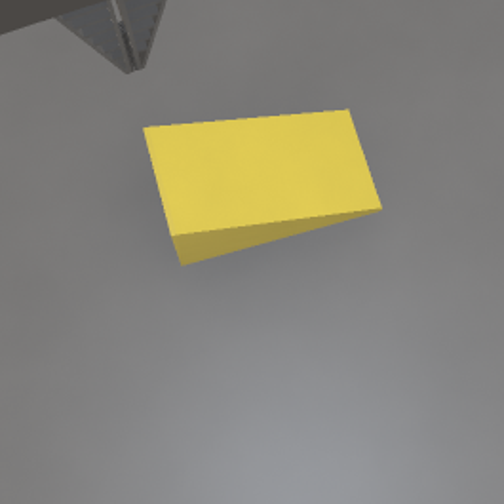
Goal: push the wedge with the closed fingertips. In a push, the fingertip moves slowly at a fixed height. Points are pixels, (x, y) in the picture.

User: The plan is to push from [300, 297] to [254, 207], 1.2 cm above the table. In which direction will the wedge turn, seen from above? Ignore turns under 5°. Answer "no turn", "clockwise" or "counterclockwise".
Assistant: no turn
